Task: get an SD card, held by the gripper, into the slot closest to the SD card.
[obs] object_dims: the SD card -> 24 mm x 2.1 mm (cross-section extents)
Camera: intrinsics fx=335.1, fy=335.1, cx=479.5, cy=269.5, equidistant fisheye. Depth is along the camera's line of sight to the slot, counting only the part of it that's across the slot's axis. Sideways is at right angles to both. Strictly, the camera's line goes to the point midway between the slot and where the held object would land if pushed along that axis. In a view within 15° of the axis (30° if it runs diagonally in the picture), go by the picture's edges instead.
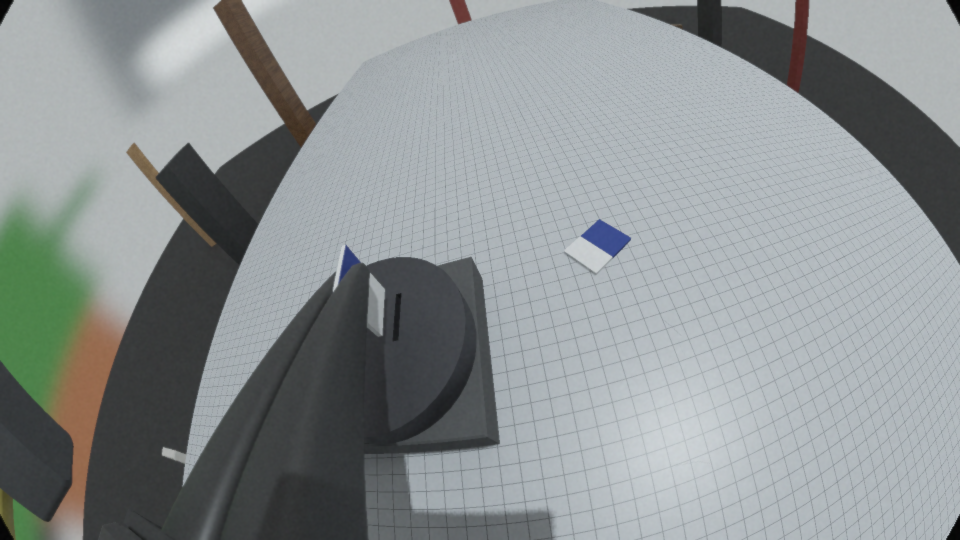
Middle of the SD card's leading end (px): [381, 312]
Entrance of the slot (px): [397, 316]
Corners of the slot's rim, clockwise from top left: [396, 294], [401, 292], [398, 340], [392, 341]
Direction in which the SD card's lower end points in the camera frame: [0.29, 0.59, 0.75]
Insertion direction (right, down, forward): [0.29, 0.59, 0.75]
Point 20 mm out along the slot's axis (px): [373, 291]
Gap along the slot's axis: 6.8 mm
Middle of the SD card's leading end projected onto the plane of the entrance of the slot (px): [389, 320]
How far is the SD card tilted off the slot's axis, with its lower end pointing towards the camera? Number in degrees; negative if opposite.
0
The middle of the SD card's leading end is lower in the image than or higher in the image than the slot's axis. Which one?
Lower
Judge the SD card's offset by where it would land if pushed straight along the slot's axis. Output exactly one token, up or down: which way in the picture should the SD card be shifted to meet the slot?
up
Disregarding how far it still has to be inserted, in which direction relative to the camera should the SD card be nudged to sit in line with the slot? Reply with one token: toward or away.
toward
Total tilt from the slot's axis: 0°
